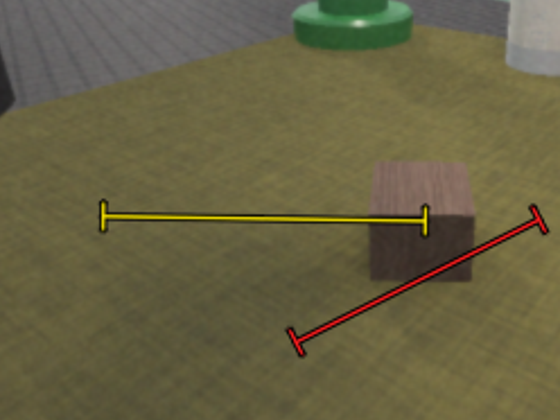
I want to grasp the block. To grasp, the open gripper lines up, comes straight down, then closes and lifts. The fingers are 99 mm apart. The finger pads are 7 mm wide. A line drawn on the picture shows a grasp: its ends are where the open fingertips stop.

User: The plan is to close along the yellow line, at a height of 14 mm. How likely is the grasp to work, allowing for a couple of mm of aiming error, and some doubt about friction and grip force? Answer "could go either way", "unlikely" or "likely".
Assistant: unlikely
